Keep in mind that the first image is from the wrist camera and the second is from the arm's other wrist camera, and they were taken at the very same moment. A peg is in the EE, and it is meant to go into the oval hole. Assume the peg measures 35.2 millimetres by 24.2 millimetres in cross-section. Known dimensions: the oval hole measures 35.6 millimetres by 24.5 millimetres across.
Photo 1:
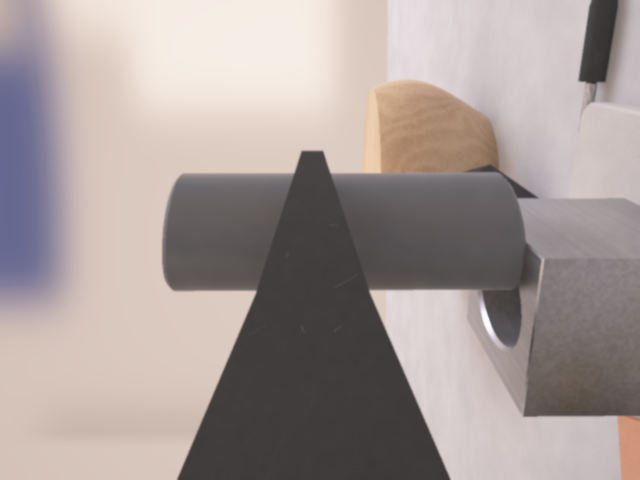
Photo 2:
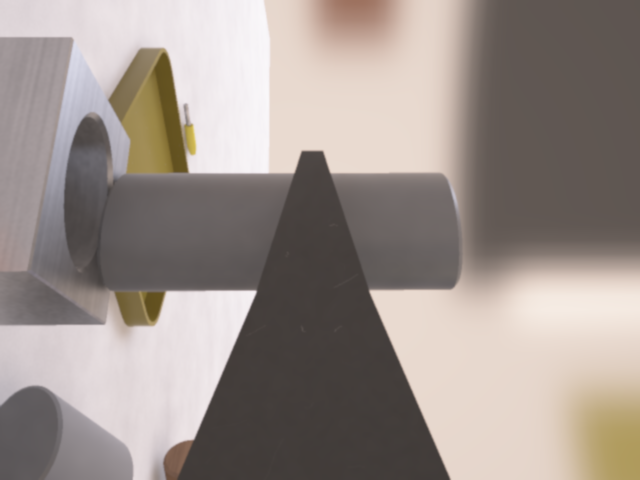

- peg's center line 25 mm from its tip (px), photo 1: (407, 229)
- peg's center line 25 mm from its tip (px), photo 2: (217, 230)

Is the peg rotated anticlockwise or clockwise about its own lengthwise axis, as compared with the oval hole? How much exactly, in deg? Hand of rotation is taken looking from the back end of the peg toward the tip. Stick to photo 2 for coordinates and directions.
clockwise, 24.8°
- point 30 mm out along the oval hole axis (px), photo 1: (385, 295)

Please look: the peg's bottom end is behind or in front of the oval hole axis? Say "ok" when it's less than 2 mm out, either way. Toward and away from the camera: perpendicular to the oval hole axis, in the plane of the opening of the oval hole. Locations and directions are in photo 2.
behind

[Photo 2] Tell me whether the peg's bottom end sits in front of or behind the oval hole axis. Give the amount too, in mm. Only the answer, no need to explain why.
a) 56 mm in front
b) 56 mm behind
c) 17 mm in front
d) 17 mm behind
d
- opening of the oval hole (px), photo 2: (91, 191)
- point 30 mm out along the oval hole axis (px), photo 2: (226, 190)
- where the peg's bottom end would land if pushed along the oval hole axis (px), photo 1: (506, 229)

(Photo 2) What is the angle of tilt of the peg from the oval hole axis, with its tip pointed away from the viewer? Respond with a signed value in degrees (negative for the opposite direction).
0.0
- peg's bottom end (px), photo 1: (505, 229)
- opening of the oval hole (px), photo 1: (496, 295)

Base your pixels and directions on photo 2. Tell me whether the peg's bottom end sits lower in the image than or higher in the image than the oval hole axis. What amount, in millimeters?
lower, 9 mm

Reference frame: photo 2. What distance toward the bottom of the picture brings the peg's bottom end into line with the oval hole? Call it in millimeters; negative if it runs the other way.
-9
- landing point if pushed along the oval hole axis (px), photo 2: (117, 230)
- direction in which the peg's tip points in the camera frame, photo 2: [-1.00, 0.00, -0.01]
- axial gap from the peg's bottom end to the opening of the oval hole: 0 mm
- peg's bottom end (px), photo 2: (118, 230)
